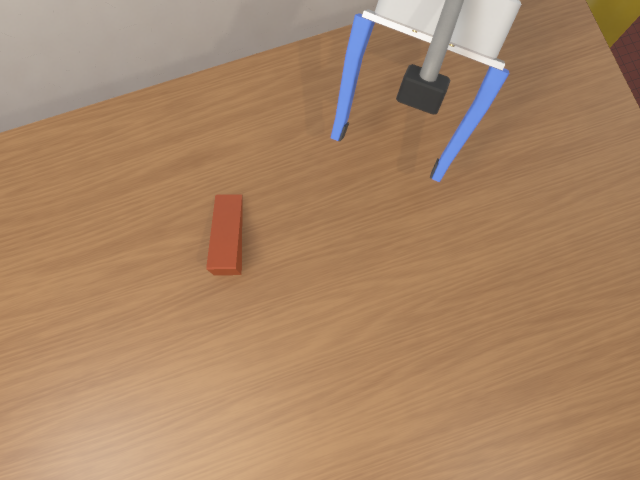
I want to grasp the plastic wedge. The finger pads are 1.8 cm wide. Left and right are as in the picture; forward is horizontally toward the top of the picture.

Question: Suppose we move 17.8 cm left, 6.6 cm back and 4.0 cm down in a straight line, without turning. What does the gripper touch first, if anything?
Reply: Nothing
